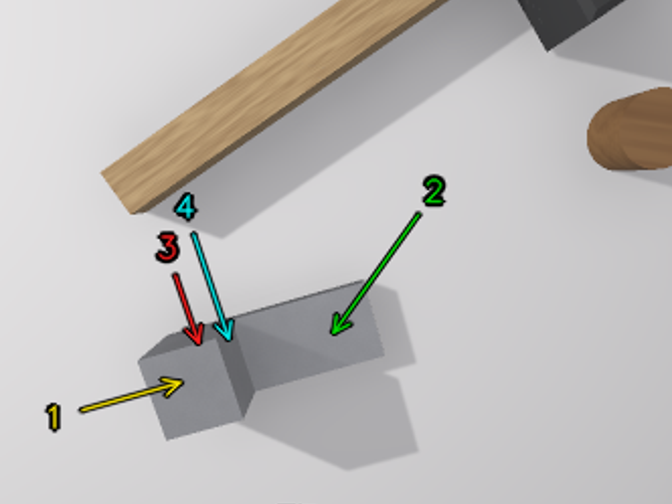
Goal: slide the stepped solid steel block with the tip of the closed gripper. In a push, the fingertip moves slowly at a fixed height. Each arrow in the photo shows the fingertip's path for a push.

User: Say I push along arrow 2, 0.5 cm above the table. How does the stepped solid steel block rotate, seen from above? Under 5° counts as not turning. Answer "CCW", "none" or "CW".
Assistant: CW
